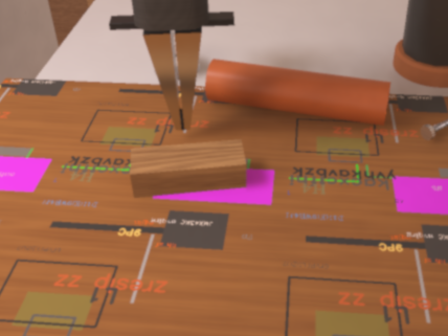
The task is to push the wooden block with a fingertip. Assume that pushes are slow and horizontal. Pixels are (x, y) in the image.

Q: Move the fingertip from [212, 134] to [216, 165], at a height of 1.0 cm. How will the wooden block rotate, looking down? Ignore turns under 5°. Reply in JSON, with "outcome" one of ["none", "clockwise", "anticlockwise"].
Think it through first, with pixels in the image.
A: In the image, it goes mostly down.
The center of mass is at [188, 168].
The push's line passes right of the center of mass.
Pushing down, right of the center of mass, turns it clockwise.
Answer: {"outcome": "clockwise"}
